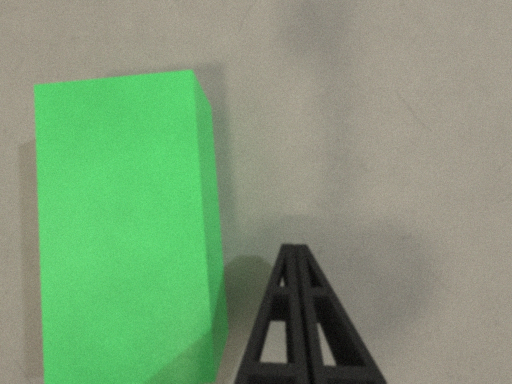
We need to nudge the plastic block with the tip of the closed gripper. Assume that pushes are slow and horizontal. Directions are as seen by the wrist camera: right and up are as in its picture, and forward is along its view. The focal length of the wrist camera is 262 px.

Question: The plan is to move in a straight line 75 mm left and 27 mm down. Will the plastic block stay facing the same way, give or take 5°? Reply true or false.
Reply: false

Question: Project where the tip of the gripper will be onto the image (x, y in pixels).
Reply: (126, 314)

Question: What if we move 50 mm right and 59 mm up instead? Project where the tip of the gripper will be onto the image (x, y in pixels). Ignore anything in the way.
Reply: (402, 123)
